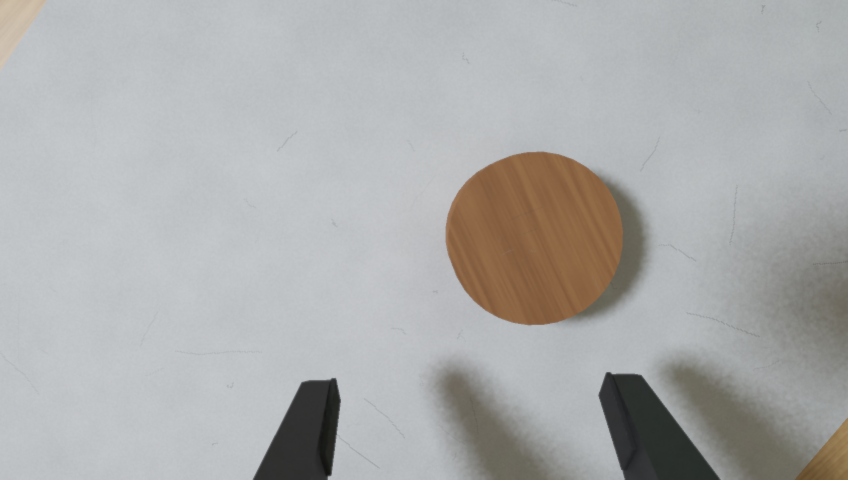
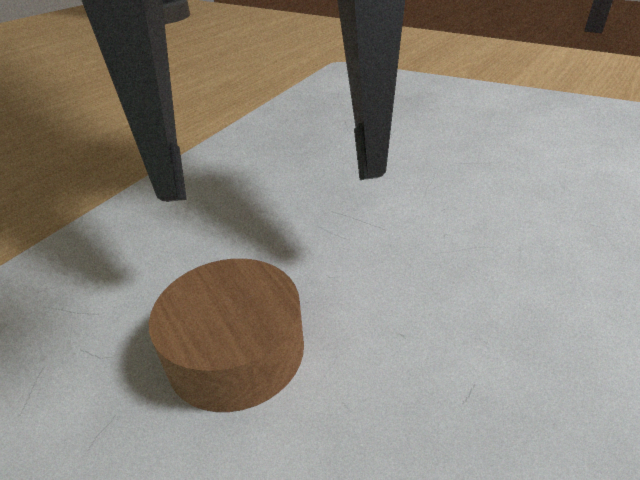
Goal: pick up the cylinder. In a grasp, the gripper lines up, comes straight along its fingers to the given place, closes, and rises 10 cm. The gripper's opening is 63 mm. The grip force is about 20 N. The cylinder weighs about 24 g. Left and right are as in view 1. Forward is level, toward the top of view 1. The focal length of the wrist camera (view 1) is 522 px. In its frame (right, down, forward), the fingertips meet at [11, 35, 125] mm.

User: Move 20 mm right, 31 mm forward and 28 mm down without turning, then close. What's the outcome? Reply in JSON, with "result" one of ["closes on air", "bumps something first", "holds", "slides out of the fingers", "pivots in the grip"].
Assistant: {"result": "holds"}
